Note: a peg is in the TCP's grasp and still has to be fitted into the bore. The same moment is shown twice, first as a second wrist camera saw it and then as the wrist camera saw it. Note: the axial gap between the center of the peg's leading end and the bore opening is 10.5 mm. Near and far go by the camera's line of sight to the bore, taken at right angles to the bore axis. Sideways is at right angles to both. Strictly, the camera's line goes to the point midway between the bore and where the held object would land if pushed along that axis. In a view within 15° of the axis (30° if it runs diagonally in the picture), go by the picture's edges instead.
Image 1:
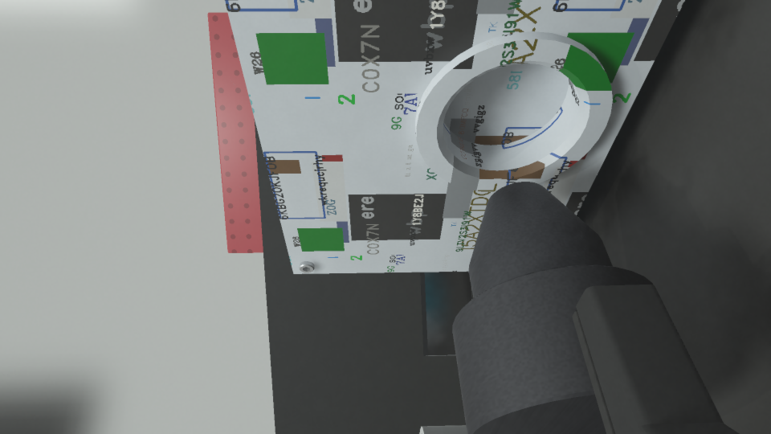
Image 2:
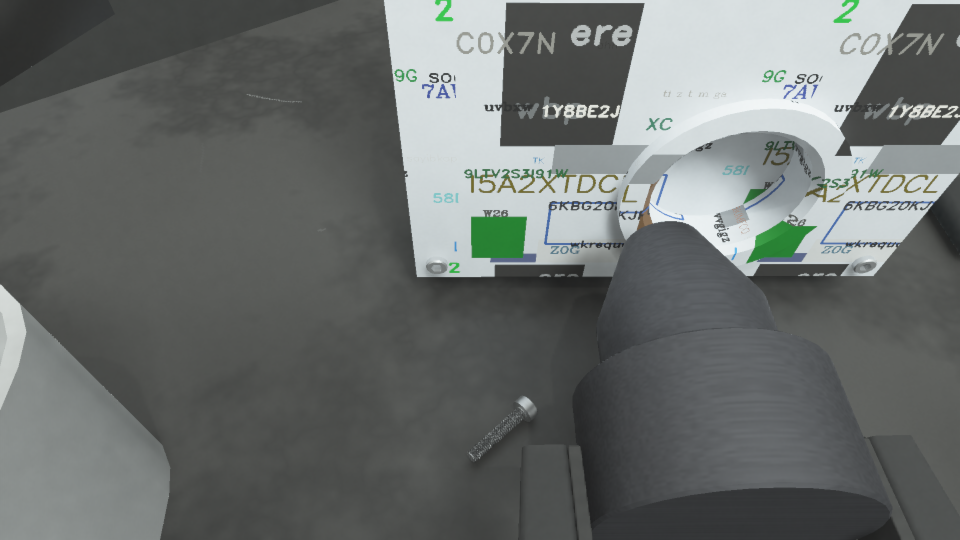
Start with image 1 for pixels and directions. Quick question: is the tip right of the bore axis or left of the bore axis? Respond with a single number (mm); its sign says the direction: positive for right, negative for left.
-3.7

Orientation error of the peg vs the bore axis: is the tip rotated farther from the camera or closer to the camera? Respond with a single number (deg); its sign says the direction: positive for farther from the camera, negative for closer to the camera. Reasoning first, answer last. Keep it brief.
Tip at (517, 202)
50 mm back along its center line: (572, 392)
If it were straight, that would be at (567, 392)
The difference has a component of 1.6 px farther from the camera
At about 1.66 px/mm, that's 1.6 / 1.66 = 1.0 mm
Its rear end leans asin(1.0 / 50) = 1° that way, so its tip points closer to the camera
Answer: -1

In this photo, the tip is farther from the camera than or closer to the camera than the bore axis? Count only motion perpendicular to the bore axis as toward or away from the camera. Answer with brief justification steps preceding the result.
Image 1: tip at (517, 202), bore at (511, 127)
Image 2: tip at (661, 246), bore at (730, 201)
Let g be the gap along the axis, d the offset away from image 1's camera, and s the offset to the right in image 1
s ≈ -3.7 mm
In image 1 it looks 19.3 mm out along the axis: 0.68 g + 0.74 d + 0.02 s = 19.3
In image 2 it looks -15.8 mm across the axis (right is positive): -0.99 d - 0.16 s = -15.8
Solving: g = 10.5 mm, d = 16.6 mm
Answer: farther
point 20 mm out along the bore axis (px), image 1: (528, 185)
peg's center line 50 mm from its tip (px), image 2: (719, 486)
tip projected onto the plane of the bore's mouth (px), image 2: (651, 211)
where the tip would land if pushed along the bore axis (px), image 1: (509, 173)

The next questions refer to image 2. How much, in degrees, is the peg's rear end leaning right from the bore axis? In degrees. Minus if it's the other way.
-1
